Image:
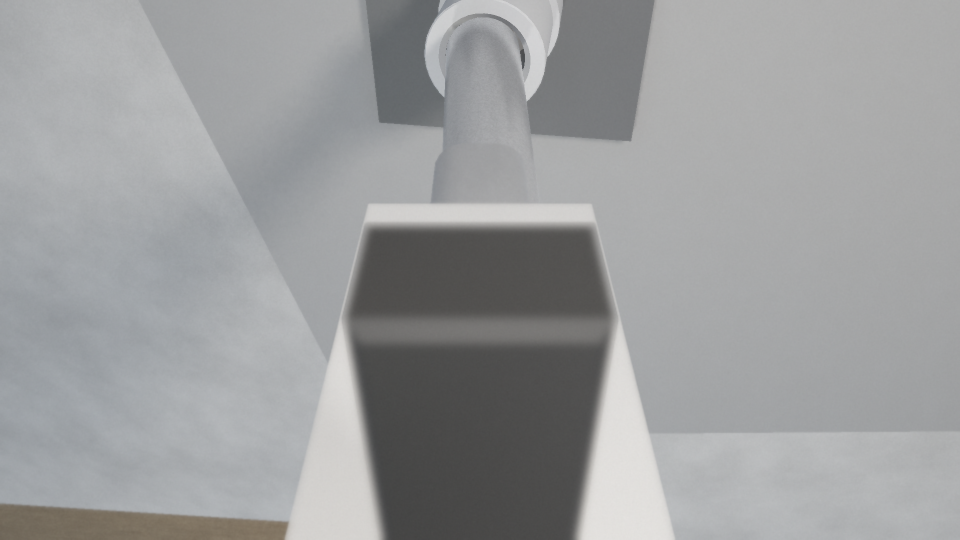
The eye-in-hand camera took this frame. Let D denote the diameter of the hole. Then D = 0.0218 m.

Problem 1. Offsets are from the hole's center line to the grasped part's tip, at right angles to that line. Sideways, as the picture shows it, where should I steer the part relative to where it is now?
Further right
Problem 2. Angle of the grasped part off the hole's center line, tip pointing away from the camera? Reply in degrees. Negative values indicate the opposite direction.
-0.6
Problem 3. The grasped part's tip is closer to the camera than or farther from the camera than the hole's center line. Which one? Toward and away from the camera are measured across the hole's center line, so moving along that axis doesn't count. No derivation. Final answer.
Closer
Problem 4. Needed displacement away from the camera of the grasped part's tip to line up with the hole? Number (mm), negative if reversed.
2.5
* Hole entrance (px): [484, 60]
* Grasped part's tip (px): [482, 53]
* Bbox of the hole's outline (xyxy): [444, 19, 524, 97]
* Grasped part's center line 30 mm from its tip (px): [485, 113]
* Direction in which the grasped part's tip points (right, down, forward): [-0.02, -0.70, 0.71]
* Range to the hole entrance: 18.8 cm
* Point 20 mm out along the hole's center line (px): [472, 92]
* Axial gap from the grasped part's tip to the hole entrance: 1.9 mm
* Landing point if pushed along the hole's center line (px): [483, 50]
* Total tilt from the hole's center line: 10.6°
